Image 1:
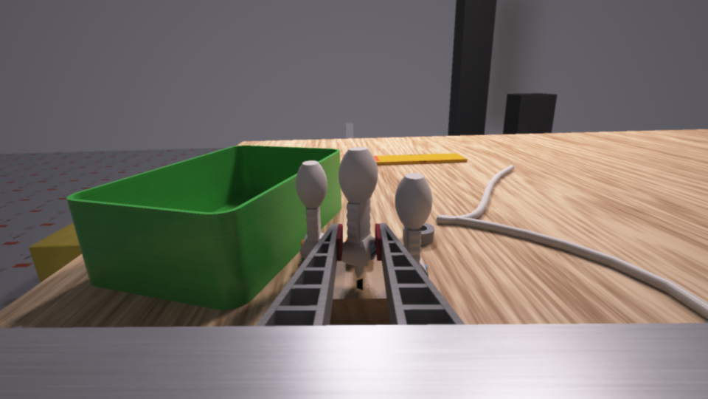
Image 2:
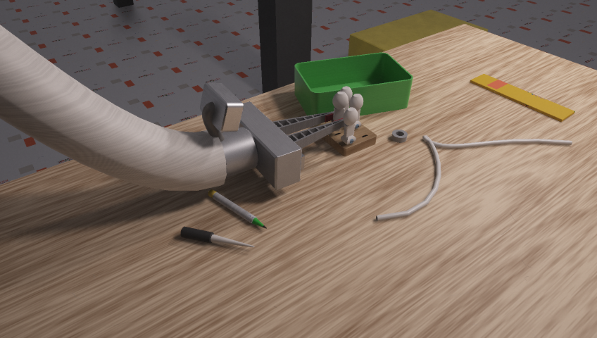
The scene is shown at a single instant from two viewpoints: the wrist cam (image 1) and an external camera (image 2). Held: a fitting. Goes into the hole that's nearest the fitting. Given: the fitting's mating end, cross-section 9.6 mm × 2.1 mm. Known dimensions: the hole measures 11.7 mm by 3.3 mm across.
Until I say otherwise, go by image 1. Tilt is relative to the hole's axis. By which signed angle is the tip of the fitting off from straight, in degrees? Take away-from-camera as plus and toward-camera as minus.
-3°
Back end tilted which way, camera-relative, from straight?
Away from the camera.
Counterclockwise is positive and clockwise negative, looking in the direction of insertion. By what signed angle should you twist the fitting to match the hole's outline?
+25°
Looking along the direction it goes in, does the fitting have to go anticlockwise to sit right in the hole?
Yes
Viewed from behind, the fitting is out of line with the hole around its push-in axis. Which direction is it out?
Clockwise
